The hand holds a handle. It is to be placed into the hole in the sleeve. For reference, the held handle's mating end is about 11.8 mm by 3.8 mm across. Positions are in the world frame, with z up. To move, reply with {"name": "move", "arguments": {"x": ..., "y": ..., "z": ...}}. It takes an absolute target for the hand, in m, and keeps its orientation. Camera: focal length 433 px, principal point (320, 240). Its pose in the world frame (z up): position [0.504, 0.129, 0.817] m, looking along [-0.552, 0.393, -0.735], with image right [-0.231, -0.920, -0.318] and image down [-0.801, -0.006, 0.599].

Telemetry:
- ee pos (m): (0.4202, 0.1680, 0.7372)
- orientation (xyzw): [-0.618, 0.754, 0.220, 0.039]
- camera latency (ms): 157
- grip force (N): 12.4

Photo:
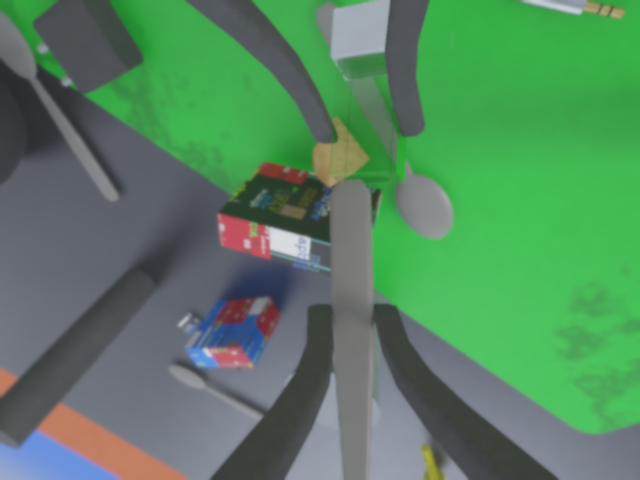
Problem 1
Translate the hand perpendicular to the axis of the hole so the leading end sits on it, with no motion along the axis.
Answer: {"name": "move", "arguments": {"x": 0.4181, "y": 0.1637, "z": 0.7352}}
